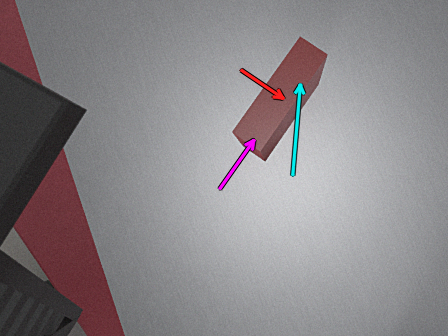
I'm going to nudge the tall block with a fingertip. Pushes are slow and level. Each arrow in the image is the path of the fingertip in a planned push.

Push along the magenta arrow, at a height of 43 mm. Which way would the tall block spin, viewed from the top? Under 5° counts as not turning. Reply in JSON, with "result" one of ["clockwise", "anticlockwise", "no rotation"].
{"result": "no rotation"}
